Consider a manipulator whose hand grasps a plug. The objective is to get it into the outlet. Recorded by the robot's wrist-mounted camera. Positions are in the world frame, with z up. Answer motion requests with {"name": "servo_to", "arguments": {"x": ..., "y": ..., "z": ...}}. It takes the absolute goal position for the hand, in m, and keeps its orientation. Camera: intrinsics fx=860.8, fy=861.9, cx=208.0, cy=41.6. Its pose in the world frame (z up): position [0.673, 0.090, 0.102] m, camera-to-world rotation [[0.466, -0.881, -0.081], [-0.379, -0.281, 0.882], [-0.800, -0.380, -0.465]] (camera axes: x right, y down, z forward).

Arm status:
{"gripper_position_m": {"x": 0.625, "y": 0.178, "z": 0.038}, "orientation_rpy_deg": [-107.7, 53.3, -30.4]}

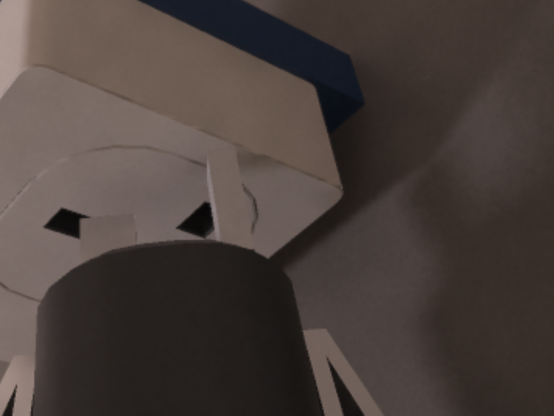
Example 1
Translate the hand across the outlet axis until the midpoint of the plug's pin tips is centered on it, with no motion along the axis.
{"name": "servo_to", "arguments": {"x": 0.613, "y": 0.185, "z": 0.036}}
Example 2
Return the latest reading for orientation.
[-107.7, 53.3, -30.4]
